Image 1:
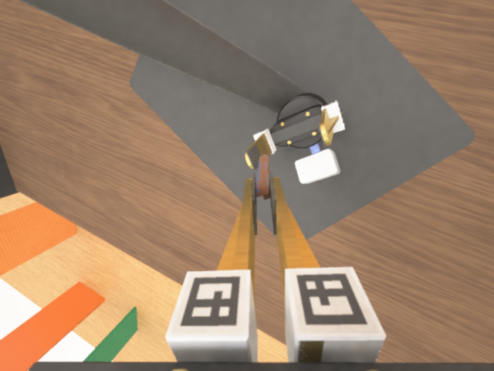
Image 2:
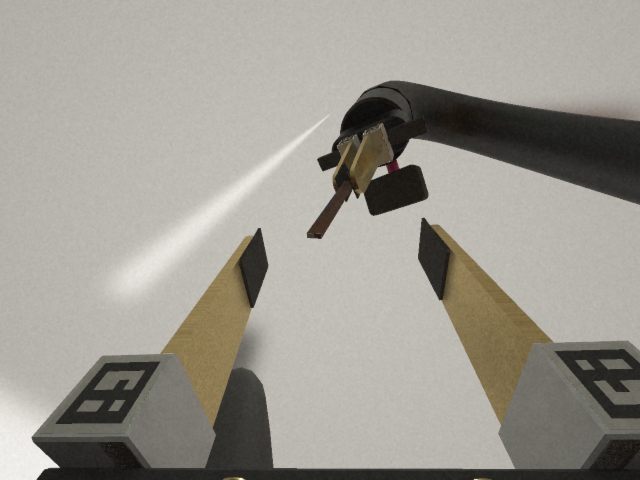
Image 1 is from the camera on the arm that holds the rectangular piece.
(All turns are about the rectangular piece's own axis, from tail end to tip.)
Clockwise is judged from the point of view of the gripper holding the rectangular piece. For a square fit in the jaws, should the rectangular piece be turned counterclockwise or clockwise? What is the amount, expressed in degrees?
Clockwise, 19 degrees
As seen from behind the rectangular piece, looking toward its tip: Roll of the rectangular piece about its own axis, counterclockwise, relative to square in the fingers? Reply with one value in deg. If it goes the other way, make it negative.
19
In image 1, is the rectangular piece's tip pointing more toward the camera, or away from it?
Away
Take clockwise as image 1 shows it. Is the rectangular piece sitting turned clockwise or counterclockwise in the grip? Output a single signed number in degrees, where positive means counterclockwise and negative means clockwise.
19
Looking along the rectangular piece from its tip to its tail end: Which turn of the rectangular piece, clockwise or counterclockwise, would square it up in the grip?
Counterclockwise
